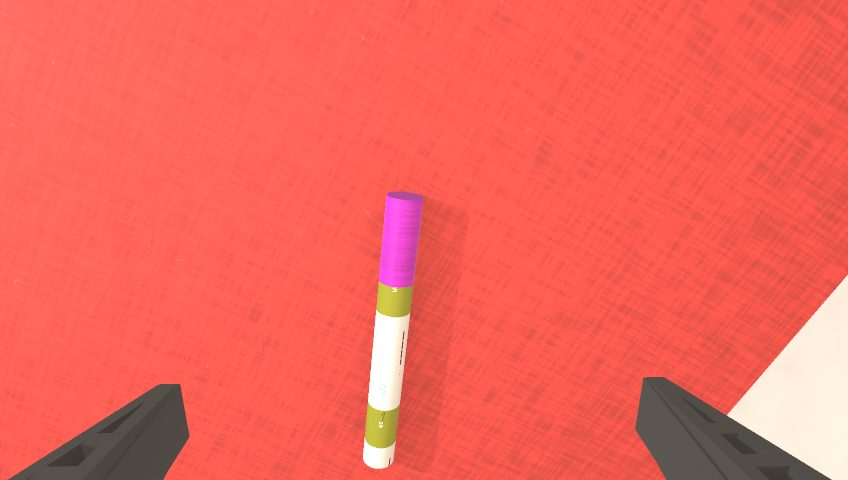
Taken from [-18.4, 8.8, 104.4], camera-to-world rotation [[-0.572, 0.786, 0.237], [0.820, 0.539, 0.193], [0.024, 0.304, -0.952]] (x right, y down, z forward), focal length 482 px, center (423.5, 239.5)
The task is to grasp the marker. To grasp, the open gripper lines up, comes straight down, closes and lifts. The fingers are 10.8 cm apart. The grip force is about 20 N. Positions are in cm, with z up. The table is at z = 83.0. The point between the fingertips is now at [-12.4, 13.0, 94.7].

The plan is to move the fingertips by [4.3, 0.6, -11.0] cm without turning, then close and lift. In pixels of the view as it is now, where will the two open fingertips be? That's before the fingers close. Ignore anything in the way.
[259, 332] and [485, 329]

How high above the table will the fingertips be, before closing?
0.6 cm

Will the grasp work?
Yes
